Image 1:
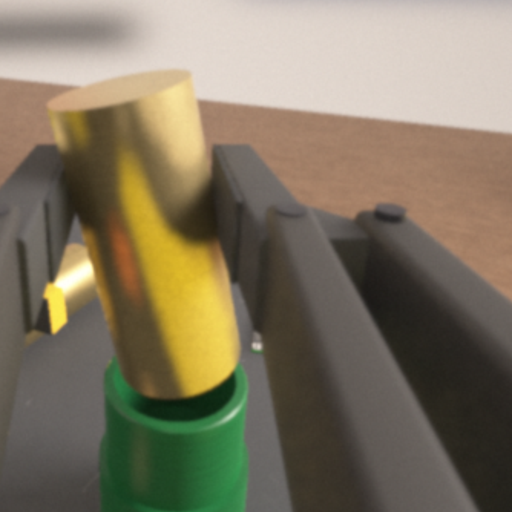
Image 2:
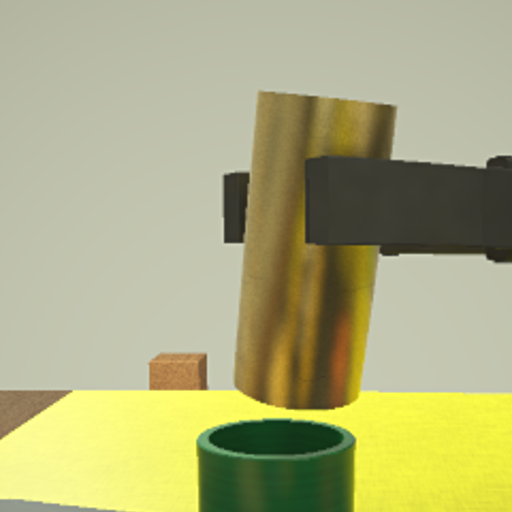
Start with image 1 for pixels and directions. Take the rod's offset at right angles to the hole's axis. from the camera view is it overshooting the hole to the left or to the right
to the right

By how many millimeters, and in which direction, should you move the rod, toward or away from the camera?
5.7 mm away from the camera

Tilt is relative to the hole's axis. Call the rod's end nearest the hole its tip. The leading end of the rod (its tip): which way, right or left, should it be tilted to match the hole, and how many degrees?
Left, 12°

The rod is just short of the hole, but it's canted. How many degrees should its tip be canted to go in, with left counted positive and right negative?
+12°
